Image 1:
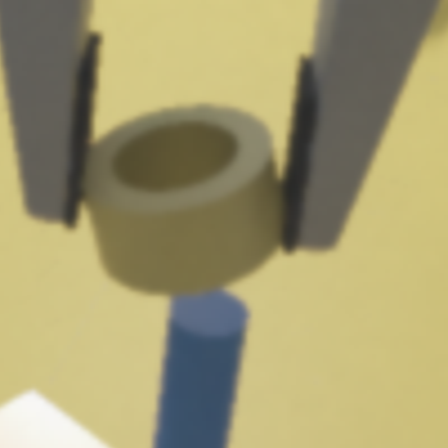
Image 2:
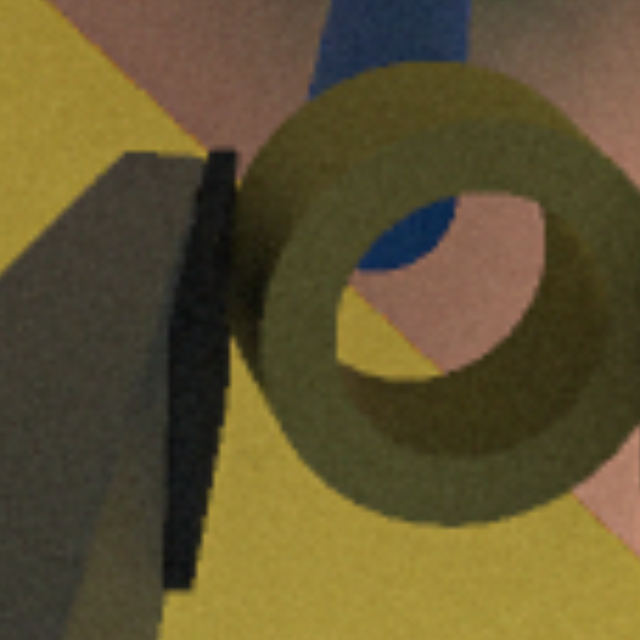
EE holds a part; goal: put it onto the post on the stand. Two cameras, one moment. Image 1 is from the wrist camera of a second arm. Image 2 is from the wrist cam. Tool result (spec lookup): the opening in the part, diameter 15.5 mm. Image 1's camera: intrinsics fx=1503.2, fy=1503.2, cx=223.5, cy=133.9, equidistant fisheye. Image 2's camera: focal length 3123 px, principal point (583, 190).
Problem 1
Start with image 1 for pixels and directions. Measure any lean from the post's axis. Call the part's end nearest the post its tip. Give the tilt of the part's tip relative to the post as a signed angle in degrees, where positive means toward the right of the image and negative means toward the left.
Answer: +16°
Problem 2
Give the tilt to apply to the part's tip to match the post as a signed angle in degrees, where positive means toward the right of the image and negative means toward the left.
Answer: -16°
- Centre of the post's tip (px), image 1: (209, 310)
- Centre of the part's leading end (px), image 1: (192, 239)
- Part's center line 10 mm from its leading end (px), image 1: (178, 171)
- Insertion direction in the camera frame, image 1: [-0.12, 0.86, 0.50]
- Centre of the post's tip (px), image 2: (372, 192)
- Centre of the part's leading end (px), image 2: (418, 255)
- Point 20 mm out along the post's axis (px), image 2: (355, 305)
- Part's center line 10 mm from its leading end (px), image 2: (462, 312)
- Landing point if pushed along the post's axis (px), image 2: (424, 197)
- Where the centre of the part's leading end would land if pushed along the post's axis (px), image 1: (184, 307)
